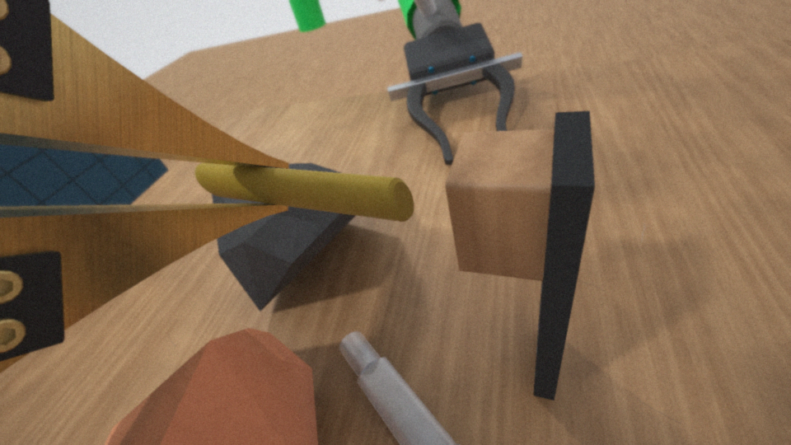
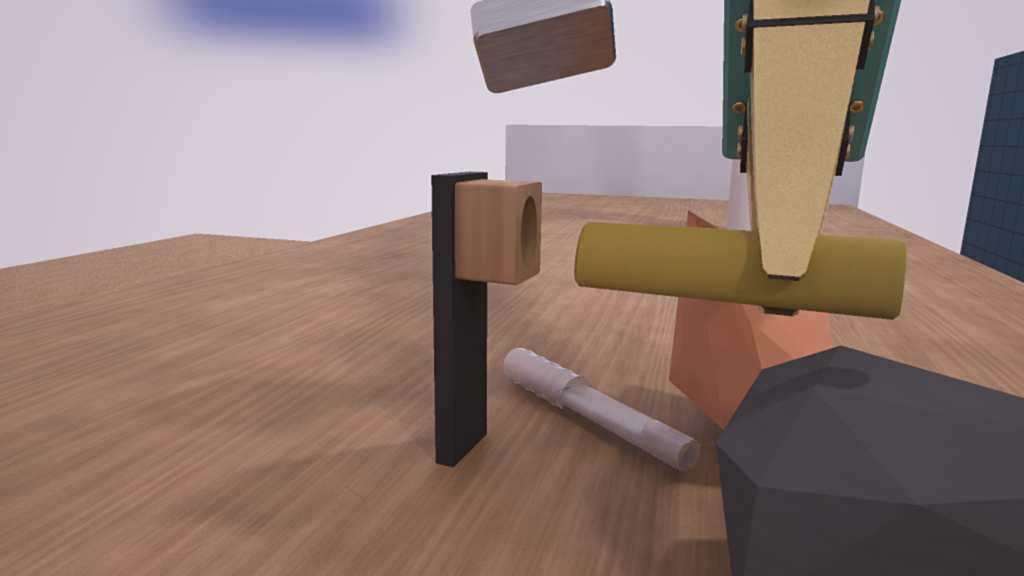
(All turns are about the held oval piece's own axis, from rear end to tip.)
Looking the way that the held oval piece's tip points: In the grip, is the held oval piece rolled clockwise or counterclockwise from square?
Counterclockwise
